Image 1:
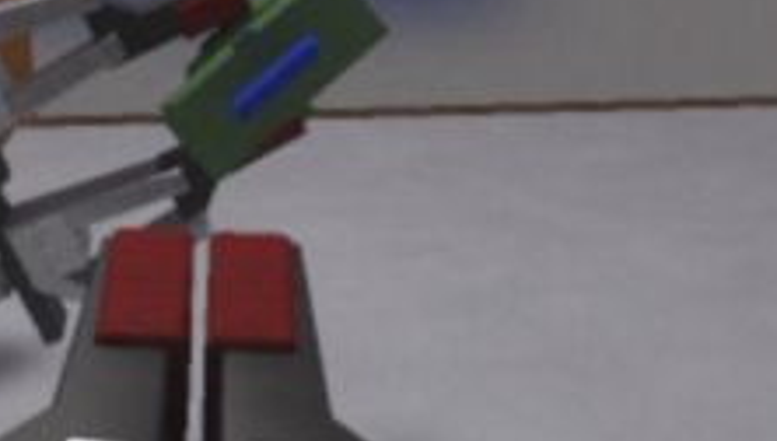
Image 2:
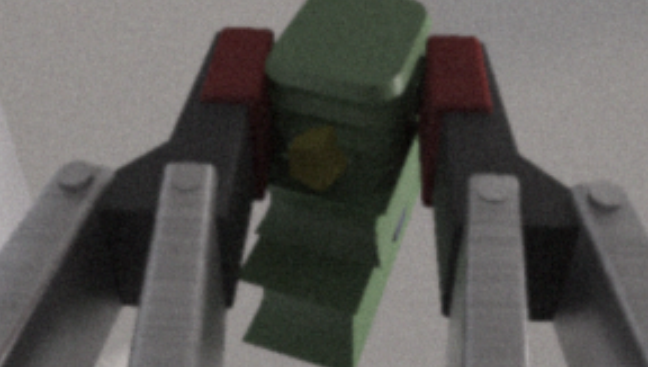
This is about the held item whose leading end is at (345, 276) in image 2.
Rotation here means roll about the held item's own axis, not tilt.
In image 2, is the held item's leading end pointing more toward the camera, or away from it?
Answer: away
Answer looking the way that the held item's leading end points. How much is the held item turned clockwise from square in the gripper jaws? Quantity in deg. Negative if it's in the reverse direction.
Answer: 17
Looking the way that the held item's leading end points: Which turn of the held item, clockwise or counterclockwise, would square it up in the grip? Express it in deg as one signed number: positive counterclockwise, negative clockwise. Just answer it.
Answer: 17
